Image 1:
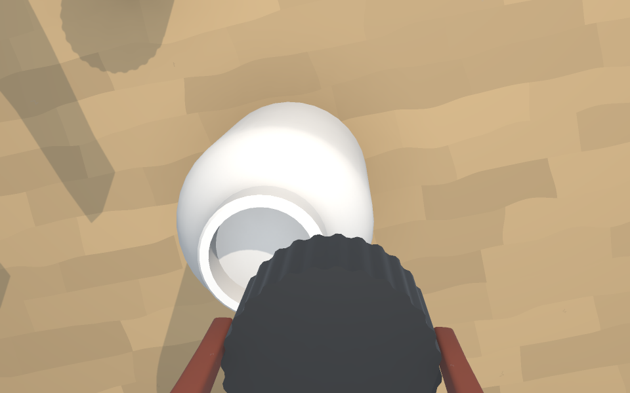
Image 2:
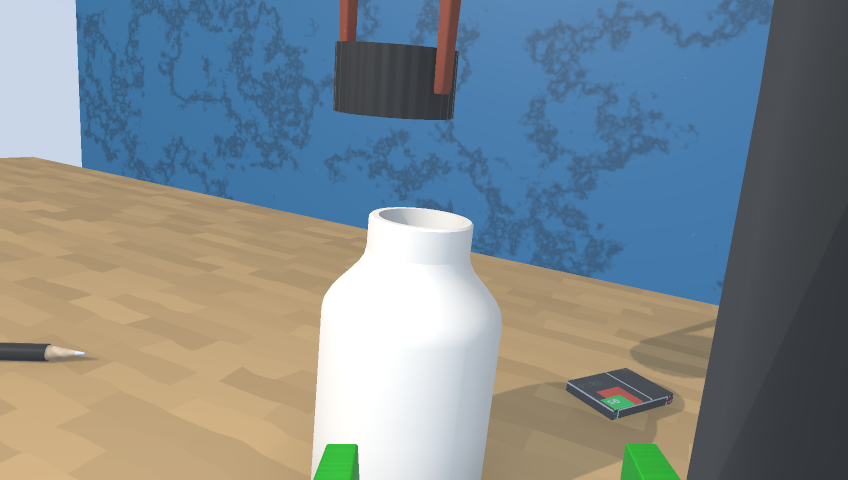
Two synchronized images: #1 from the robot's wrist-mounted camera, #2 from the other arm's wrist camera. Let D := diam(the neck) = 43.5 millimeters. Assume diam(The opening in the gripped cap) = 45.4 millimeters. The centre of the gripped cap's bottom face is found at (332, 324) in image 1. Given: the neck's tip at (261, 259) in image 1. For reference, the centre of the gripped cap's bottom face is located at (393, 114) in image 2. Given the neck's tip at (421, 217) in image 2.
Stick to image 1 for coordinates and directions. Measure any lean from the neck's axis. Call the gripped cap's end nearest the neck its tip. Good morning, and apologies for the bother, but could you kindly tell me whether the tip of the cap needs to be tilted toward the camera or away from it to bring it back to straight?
Toward
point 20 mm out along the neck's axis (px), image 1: (253, 281)
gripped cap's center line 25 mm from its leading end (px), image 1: (331, 366)
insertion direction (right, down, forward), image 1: [0.04, -0.25, 0.97]
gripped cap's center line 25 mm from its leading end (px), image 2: (397, 52)
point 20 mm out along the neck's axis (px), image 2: (426, 169)
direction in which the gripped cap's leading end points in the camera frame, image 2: [-0.07, 0.96, 0.26]
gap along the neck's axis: 40.0 mm
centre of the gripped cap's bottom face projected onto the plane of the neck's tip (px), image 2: (385, 205)
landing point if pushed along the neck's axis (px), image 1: (334, 271)
